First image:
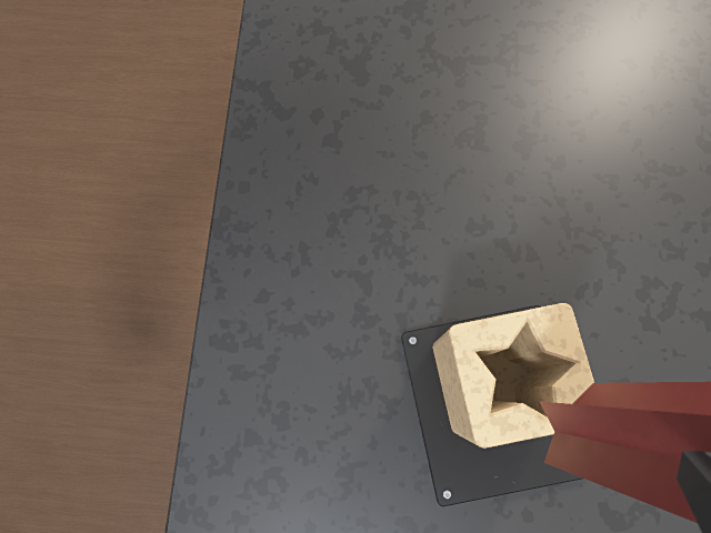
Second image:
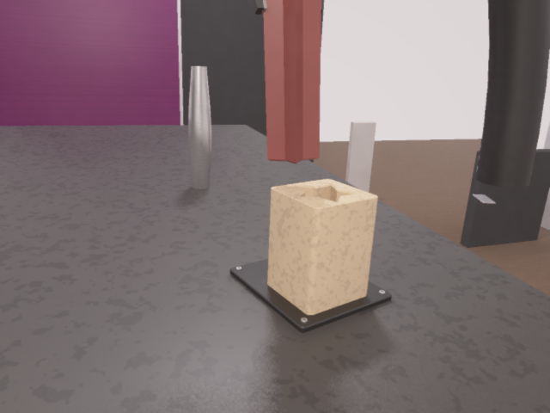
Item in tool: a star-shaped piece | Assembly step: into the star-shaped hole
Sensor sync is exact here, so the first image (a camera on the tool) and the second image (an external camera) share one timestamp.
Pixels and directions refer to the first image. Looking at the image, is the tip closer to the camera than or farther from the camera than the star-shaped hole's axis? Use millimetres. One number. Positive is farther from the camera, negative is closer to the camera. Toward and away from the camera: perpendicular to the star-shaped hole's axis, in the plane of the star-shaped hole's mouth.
+14.0
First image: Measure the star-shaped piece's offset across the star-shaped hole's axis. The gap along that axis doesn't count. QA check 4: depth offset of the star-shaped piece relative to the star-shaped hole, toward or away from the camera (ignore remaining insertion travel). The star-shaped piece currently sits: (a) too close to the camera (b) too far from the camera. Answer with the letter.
b
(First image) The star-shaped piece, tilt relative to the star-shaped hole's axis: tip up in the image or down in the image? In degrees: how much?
0°
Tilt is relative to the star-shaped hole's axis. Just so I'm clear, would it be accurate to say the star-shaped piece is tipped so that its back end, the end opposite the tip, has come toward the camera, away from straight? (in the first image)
No
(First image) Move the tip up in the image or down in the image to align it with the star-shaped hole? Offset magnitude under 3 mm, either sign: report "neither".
Up
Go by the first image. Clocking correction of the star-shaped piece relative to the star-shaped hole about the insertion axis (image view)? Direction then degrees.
CCW 11 deg
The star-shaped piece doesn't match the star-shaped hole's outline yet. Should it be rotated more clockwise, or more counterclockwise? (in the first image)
It should be rotated more counterclockwise.
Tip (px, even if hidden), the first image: (580,431)
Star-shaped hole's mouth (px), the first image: (525,373)
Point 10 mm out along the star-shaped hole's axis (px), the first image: (532,372)
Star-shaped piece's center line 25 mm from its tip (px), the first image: (616,438)
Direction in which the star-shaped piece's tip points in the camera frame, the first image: [-0.01, 0.21, 0.98]
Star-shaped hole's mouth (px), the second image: (323,191)
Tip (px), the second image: (292,158)
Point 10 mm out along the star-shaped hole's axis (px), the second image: (324,176)
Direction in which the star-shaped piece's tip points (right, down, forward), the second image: [0.02, 0.95, 0.32]
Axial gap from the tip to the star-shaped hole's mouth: 17.4 mm
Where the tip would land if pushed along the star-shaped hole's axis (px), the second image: (291,184)
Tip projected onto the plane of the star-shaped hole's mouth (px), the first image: (563,428)
